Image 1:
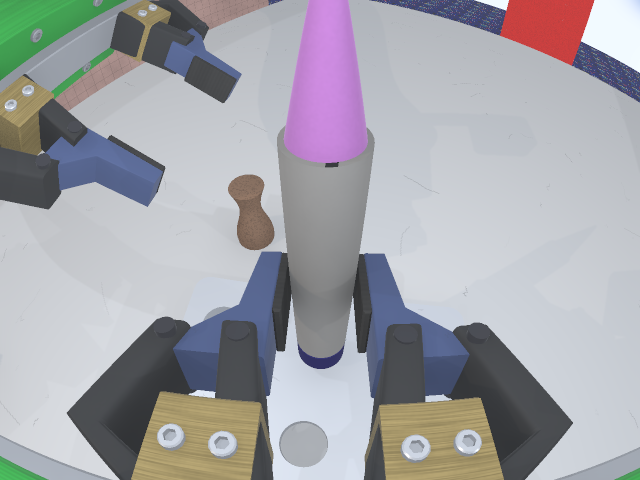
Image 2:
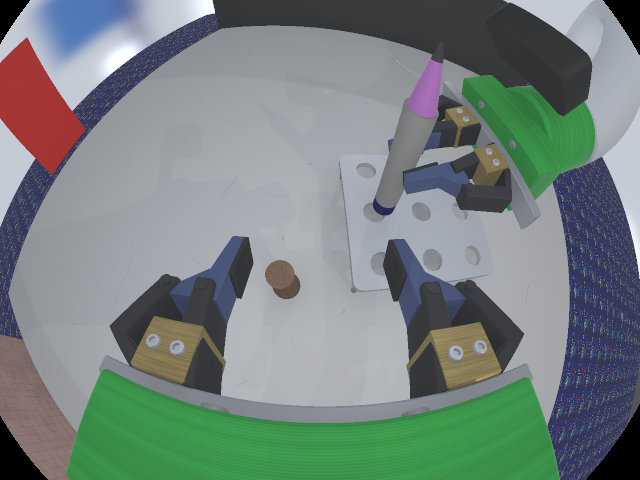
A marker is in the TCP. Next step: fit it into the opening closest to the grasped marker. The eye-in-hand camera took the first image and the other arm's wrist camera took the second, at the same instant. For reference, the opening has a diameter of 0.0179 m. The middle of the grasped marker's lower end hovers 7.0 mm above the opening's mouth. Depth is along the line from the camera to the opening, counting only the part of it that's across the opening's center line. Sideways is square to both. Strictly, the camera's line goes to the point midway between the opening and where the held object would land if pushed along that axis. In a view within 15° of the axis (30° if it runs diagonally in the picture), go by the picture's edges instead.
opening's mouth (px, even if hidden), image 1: [320, 341]
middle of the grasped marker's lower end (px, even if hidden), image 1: [320, 349]
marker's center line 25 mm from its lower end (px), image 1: [321, 318]
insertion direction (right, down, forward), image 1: [0.00, 0.61, 0.79]
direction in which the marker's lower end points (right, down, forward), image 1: [-0.01, 0.65, 0.76]
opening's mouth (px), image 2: [374, 212]
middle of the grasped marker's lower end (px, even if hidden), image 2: [383, 206]
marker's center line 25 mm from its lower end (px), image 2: [391, 187]
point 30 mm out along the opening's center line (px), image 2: [384, 190]
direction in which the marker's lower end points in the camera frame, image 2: [0.04, 0.41, 0.91]
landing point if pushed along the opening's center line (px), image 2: [381, 210]
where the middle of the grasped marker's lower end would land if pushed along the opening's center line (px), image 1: [320, 354]
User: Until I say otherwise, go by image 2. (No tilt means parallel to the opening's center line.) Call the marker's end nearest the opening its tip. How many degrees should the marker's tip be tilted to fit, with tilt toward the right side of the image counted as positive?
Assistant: -2.3°
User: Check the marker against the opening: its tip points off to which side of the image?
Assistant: Right
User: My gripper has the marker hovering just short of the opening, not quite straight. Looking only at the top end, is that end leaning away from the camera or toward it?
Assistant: Toward the camera.
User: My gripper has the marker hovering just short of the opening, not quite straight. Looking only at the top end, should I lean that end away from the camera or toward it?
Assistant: Away from the camera.
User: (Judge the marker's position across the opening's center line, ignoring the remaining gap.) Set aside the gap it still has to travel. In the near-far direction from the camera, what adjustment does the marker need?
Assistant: Move it nearer the camera.
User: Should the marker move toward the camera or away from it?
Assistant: toward
